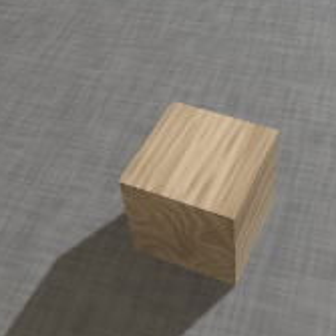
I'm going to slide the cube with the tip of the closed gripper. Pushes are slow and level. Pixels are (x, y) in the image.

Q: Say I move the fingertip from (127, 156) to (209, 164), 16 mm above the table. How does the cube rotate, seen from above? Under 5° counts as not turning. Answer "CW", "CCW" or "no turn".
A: CW
